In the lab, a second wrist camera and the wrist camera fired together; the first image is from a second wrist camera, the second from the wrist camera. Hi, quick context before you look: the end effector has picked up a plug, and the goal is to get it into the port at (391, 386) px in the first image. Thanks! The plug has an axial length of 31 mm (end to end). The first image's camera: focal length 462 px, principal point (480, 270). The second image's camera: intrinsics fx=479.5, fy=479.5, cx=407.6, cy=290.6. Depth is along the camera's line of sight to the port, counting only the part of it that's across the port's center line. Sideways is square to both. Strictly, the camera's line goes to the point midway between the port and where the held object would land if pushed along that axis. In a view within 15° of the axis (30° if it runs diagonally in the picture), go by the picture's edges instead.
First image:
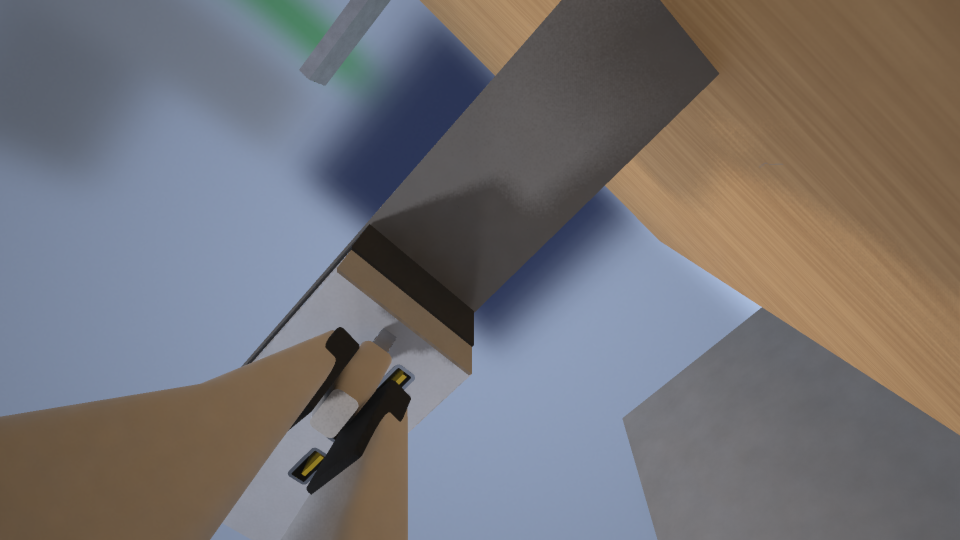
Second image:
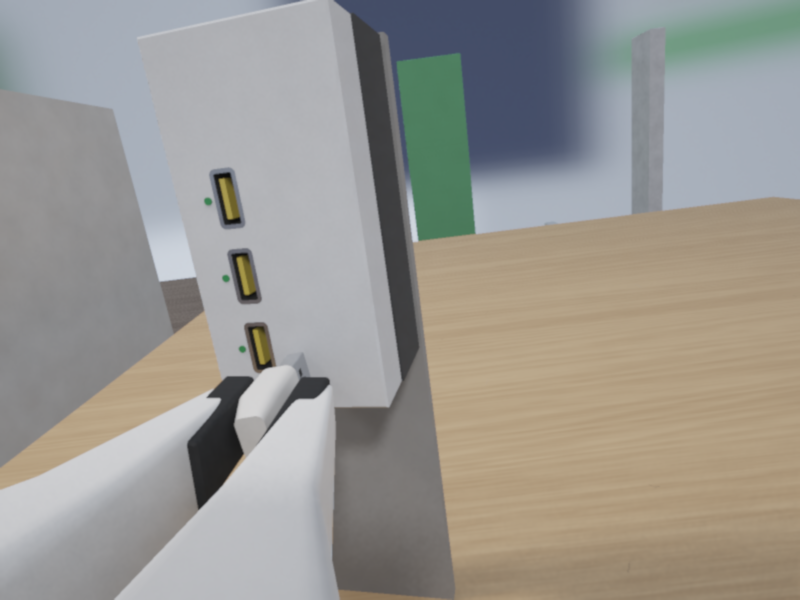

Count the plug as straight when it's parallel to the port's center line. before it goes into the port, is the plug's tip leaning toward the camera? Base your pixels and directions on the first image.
no

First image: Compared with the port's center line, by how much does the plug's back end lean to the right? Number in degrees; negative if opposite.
-7

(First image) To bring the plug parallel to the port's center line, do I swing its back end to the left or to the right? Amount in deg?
7 deg right

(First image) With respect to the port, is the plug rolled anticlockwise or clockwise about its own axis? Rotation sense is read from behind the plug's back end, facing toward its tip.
Anticlockwise

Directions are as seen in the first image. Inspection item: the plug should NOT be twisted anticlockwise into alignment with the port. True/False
True

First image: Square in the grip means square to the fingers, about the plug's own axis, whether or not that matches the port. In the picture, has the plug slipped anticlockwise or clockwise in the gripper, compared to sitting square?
anticlockwise

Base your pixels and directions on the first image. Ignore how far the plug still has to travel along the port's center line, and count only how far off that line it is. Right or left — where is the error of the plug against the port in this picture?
Left

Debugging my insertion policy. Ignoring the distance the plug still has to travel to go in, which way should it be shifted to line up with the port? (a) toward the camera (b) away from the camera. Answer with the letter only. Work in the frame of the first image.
b

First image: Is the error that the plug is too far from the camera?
No

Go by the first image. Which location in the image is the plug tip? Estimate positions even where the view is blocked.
(377, 348)

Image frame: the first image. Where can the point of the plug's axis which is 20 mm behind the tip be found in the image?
(352, 386)

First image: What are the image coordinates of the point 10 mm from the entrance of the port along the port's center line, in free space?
(384, 409)

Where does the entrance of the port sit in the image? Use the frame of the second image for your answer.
(260, 348)

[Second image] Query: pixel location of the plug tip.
(301, 373)

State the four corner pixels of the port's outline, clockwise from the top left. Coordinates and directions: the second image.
(247, 326), (264, 325), (273, 369), (257, 369)

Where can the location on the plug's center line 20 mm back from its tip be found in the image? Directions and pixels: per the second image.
(274, 413)

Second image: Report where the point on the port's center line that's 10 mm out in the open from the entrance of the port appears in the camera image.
(240, 364)

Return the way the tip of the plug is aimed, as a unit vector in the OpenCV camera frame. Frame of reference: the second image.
[0.08, -0.27, 0.96]

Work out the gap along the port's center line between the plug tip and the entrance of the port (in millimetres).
0.5

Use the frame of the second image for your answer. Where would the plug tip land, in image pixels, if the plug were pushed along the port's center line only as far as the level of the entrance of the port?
(302, 373)

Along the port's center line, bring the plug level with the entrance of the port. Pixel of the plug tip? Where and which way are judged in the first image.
(378, 347)

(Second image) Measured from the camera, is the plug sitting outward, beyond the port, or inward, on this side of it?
Inward

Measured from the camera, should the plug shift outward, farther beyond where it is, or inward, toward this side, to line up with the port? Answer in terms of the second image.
Outward
